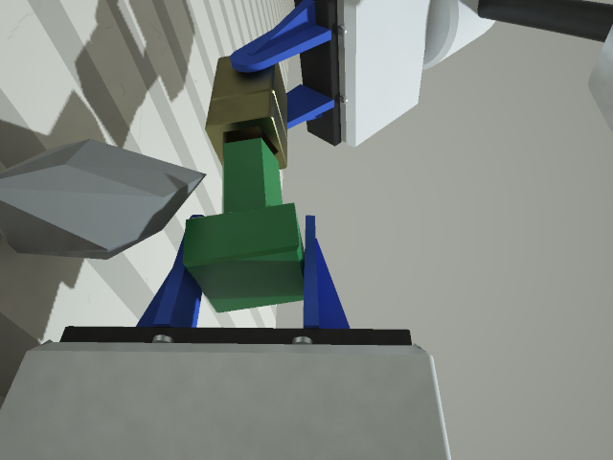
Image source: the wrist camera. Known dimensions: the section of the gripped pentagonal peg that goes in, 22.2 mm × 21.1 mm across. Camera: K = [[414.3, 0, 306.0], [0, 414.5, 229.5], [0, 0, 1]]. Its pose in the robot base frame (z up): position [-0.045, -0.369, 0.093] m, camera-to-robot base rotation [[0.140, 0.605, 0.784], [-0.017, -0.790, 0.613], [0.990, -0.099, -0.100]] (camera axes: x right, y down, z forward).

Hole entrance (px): (248, 149)
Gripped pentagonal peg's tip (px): (248, 159)
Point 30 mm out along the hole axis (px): (243, 206)
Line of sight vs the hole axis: 42°
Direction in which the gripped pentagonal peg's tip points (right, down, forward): [-0.11, -0.80, 0.59]
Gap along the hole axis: 8 mm
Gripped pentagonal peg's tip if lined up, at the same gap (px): (246, 162)
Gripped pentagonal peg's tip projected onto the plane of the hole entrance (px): (249, 145)
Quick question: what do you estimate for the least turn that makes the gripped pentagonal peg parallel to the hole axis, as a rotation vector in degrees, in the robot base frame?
[5, 0, -2]
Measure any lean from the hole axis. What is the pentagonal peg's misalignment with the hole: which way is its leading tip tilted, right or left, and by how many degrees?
Left, 5 degrees
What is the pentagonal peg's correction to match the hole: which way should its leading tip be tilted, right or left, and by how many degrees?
Right, 5 degrees
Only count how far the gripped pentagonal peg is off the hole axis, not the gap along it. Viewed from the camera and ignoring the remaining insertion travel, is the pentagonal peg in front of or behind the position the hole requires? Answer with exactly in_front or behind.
in_front
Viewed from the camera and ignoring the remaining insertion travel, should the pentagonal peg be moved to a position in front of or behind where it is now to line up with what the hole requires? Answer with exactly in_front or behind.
behind
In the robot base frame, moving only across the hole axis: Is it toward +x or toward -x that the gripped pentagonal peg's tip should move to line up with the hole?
+x
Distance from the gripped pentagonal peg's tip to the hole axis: 2 mm
